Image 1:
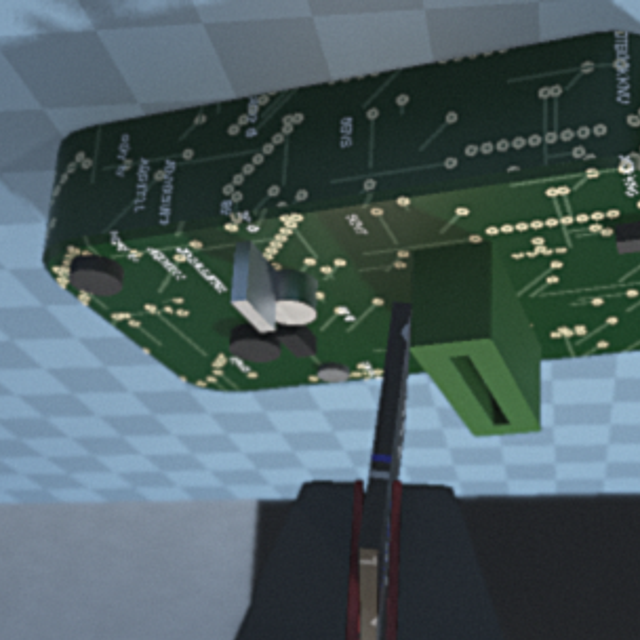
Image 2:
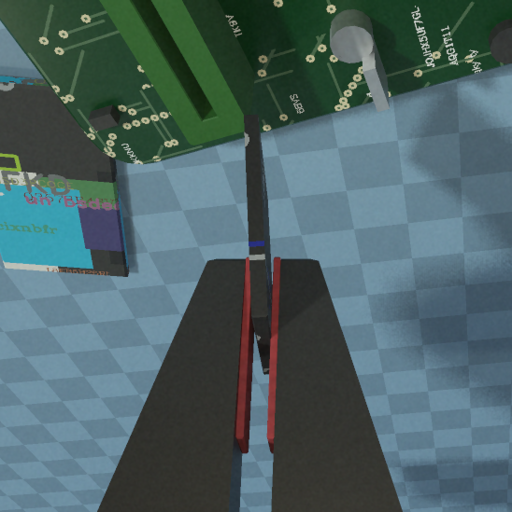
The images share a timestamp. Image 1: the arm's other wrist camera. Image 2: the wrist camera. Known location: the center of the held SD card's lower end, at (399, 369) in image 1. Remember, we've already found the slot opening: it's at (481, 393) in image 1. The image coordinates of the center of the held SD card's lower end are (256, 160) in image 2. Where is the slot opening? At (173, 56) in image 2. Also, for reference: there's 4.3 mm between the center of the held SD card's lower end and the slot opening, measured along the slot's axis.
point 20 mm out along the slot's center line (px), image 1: (480, 532)
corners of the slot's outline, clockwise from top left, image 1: (448, 357), (467, 355), (510, 424), (493, 426)
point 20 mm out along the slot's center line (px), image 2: (153, 146)

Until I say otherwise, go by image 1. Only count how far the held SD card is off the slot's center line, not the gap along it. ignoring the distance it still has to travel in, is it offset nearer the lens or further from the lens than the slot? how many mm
nearer the lens, 17 mm
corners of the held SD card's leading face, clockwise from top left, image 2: (243, 114), (258, 113), (267, 198), (255, 199)

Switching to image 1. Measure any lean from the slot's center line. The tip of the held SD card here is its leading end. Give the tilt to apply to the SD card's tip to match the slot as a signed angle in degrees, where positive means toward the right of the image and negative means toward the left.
-4°

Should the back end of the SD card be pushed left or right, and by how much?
Right, 4°
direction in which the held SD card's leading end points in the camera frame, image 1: [0.07, -0.85, 0.53]
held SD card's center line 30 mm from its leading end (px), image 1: (370, 587)

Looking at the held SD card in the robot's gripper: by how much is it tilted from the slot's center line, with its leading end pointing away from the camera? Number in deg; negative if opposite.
15
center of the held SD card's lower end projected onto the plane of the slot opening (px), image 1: (400, 337)
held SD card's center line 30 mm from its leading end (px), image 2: (264, 335)

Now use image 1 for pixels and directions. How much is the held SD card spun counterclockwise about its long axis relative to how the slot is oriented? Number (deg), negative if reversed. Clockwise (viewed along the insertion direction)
-19
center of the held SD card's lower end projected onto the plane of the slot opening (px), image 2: (258, 142)

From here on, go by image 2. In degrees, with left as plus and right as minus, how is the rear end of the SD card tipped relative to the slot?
-7°
